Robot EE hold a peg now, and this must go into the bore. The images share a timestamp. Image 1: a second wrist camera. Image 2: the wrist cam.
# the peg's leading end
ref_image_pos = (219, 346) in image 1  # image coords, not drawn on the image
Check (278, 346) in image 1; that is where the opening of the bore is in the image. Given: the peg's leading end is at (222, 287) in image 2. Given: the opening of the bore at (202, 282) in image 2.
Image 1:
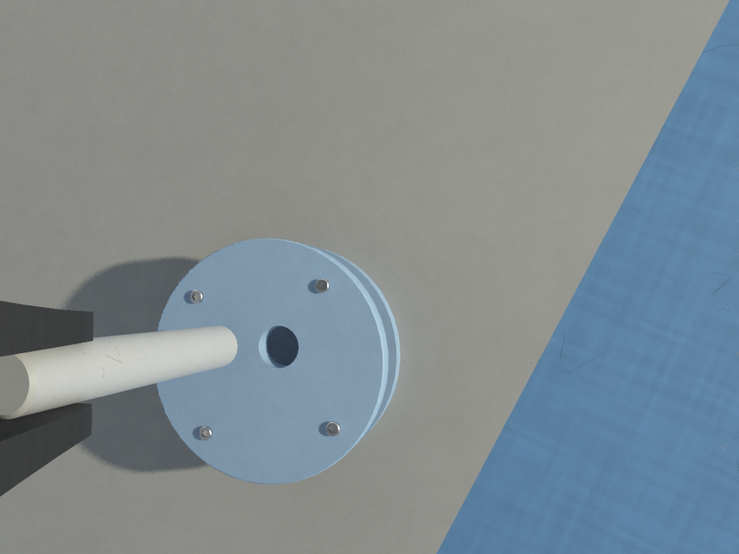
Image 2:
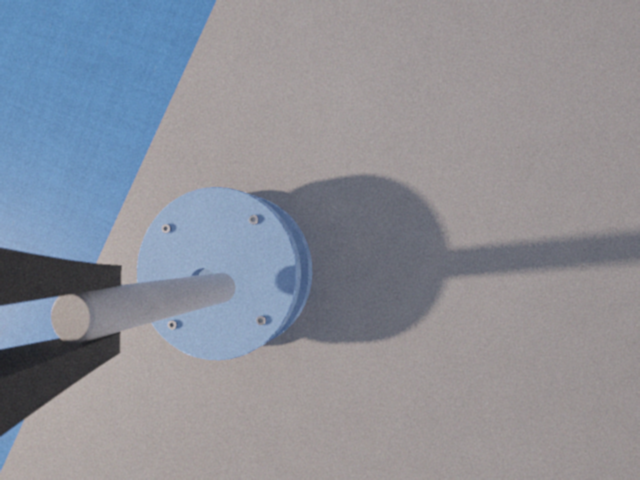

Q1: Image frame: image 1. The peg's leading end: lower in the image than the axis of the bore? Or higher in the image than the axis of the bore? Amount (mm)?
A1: 3.7 mm higher
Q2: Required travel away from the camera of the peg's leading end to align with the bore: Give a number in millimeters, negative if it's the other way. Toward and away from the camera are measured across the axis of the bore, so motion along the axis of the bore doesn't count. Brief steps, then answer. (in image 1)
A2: Image 1: tip at (219, 346), bore at (278, 346)
Image 2: tip at (222, 287), bore at (202, 282)
Let g be the gap along the axis, d the offset away from image 1's camera, and s the offset downward in image 1
s ≈ -3.7 mm
In image 1 it looks 16.2 mm out along the axis: 0.37 g + 0.93 d + 0.03 s = 16.2
In image 2 it looks -7.2 mm out along the axis: 0.46 g - 0.88 d + 0.05 s = -7.2
Solving: g = 10.4 mm, d = 13.4 mm
Answer: -13.4
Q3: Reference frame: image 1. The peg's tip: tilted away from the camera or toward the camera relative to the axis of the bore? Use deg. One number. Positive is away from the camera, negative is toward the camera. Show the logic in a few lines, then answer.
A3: Tip at (219, 346)
50 mm back along its center line: (109, 364)
If it were straight, that would be at (108, 366)
The difference has a component of 1.2 px toward the camera
At about 4.3 px/mm, that's 1.2 / 4.3 = 0.3 mm
Its rear end leans asin(0.3 / 50) = 0° that way
Answer: 0
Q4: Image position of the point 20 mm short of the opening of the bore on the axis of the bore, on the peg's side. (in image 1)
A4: (251, 353)
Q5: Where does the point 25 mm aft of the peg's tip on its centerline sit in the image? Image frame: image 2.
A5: (190, 293)
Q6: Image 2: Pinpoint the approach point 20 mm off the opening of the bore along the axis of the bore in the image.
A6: (177, 286)
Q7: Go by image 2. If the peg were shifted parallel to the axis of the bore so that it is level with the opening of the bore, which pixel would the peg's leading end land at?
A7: (233, 285)
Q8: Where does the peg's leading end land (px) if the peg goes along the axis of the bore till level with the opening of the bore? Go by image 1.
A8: (235, 343)
